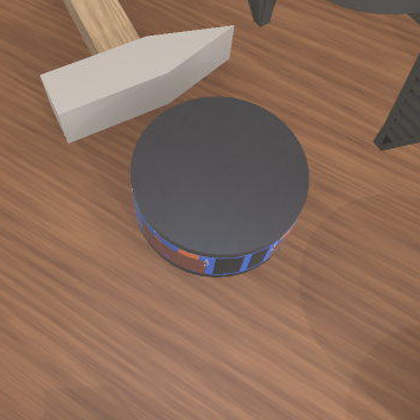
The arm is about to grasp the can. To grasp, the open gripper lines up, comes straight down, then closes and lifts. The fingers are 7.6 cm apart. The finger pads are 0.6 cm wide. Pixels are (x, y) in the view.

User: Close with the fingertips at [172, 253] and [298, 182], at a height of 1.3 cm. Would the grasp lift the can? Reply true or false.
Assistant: false
